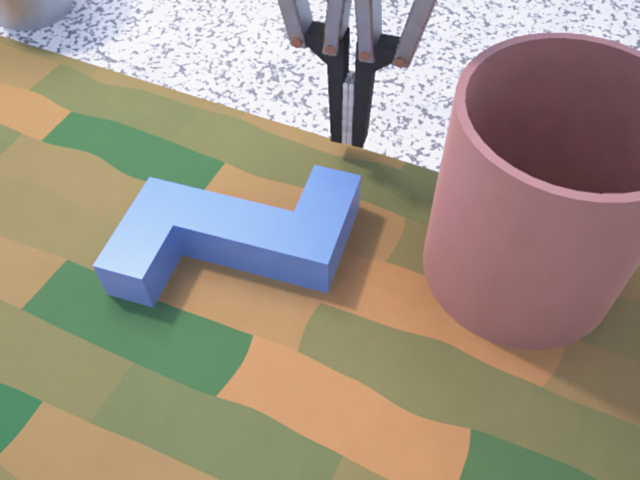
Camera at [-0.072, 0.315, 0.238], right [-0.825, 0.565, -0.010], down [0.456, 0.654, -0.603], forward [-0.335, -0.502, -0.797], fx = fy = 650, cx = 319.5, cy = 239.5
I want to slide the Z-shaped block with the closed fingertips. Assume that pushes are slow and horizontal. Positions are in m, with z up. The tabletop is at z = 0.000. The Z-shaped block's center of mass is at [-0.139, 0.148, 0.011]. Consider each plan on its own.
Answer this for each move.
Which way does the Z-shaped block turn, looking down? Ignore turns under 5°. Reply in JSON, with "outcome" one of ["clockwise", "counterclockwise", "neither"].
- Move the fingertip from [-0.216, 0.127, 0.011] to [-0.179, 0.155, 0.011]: {"outcome": "clockwise"}
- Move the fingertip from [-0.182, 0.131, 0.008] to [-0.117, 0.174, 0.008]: {"outcome": "clockwise"}
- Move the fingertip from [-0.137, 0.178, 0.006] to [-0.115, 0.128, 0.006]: {"outcome": "clockwise"}
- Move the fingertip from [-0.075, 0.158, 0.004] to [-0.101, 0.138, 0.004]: {"outcome": "clockwise"}
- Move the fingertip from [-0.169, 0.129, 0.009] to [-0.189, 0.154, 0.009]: {"outcome": "clockwise"}
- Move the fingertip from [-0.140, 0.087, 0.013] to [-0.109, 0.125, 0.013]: {"outcome": "counterclockwise"}
